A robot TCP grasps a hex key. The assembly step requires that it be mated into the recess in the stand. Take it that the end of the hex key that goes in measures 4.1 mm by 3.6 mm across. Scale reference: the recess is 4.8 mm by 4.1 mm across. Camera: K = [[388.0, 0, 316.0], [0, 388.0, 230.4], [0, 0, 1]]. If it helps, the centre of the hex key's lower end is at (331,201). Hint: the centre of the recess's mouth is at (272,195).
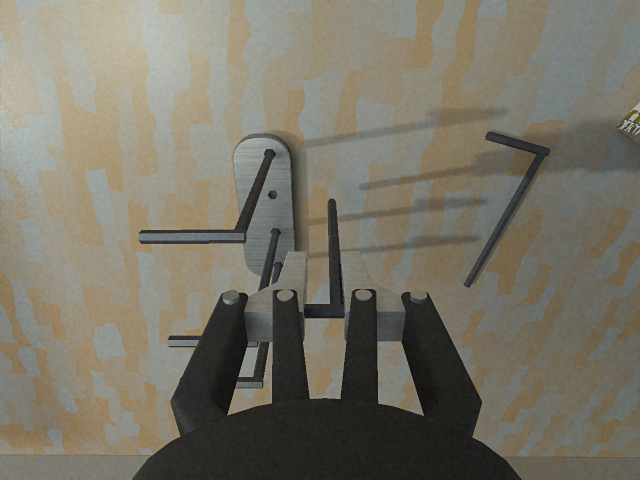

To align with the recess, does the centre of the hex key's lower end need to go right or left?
left
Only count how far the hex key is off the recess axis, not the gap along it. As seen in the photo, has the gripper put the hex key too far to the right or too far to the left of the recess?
It has put it too far to the right.
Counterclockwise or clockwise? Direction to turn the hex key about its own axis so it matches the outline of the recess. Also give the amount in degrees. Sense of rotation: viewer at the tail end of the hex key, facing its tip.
Hard to tell from this view: somewhere between 25.0° clockwise and 6.0° counterclockwise. I'd look again from closer, or from another side.
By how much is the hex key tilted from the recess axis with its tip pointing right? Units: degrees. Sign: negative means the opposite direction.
0.3
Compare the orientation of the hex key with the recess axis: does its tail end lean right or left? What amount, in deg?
left, 0.3°
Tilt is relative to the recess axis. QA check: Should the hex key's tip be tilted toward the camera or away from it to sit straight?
The tip should be tilted 2.1° toward the camera.
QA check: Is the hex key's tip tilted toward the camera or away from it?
The tip is tilted 2.1° away from the camera.
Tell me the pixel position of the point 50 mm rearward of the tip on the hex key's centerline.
(334,256)
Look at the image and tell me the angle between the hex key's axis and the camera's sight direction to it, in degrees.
22.7°
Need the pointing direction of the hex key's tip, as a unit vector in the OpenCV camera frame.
[0.02, -0.45, 0.89]
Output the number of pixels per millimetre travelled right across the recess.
2.1
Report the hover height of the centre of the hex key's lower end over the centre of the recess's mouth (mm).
6.1 mm
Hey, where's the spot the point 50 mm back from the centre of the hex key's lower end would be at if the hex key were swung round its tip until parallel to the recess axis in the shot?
(334,260)
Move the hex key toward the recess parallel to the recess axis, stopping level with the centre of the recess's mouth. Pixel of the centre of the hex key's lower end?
(331,196)
